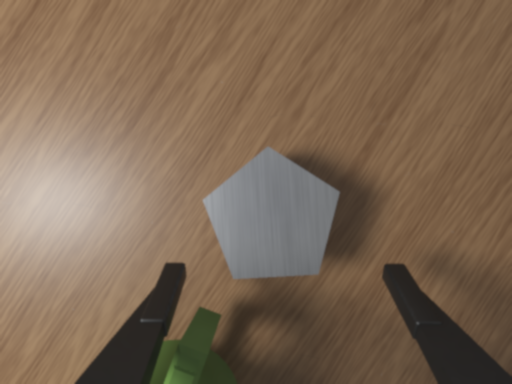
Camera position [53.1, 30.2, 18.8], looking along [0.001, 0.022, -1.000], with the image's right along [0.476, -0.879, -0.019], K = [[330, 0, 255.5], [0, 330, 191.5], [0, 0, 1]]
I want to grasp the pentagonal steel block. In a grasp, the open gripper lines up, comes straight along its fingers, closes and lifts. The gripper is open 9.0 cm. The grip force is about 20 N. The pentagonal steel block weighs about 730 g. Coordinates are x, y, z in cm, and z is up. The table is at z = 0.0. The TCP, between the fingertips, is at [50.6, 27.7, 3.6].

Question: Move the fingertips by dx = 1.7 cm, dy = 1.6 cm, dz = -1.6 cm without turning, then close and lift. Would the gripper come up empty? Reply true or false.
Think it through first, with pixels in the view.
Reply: Open fingertips: [182, 218] and [359, 219]
Their height above the table: 2.0 cm
Way in: clear.
The fingers overlap it by 1.8 cm from their tips.
Width at the pads: 5.7 cm
Once gripped, the pads press on it about 20° from head-on.
Weight: about 730 g
Center of mass: [271, 215]
The pads can hold that.
Answer: false

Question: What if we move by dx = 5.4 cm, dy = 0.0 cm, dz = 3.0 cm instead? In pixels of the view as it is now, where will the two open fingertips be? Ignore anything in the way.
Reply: [237, 160] and [481, 159]
